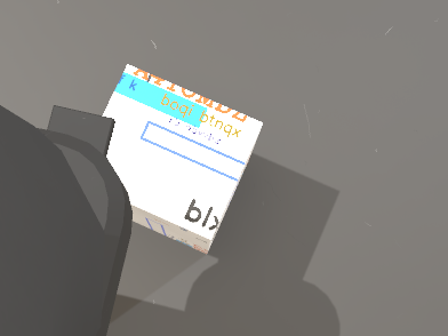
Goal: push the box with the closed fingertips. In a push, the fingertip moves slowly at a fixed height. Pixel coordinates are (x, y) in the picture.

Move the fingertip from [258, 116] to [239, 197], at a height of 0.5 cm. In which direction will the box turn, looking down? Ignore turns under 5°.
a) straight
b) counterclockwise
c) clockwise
c

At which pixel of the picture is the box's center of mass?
[171, 168]
